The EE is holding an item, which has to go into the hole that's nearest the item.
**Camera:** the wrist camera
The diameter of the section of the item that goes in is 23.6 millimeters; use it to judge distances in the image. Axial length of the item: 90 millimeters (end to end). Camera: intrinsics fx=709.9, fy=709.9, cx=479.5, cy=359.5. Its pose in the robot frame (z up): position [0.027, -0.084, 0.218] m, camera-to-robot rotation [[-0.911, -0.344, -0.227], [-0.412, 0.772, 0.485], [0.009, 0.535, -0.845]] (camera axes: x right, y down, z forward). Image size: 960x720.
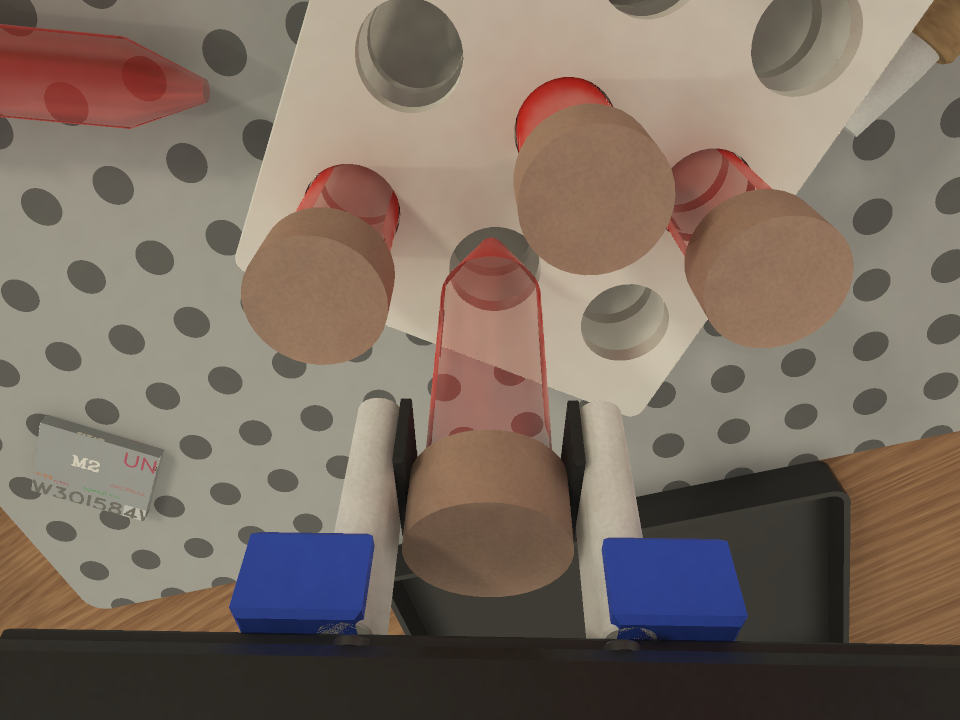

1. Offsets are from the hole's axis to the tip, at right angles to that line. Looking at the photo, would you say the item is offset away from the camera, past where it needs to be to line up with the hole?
No
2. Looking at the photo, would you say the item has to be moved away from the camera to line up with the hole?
Yes
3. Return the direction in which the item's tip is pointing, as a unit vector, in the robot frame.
[0.05, -0.18, -0.98]
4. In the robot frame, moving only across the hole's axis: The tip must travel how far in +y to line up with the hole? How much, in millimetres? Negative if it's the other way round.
6.6
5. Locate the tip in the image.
[491, 247]
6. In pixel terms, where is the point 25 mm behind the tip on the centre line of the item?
[490, 308]
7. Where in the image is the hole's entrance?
[494, 270]
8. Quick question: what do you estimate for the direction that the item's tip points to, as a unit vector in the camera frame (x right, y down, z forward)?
[0.02, -0.68, 0.73]
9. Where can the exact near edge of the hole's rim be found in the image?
[492, 227]
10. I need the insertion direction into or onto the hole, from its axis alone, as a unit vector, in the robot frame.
[0.00, 0.00, -1.00]
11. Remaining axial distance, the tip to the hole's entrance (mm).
2.5 mm
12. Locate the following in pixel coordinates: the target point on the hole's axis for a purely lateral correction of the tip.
[495, 274]
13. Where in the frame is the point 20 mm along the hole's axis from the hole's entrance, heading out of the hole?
[497, 305]
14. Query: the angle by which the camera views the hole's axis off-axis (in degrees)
25
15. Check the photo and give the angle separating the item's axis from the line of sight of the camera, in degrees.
34
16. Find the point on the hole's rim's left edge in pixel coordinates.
[449, 273]
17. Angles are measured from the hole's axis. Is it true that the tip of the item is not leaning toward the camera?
No
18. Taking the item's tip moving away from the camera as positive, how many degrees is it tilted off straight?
-10°
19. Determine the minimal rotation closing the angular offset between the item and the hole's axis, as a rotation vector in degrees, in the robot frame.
[10, 3, 0]
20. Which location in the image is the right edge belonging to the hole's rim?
[540, 267]
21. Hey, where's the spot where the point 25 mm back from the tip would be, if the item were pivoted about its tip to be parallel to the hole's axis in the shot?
[493, 291]
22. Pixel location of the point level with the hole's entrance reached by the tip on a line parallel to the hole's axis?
[491, 243]
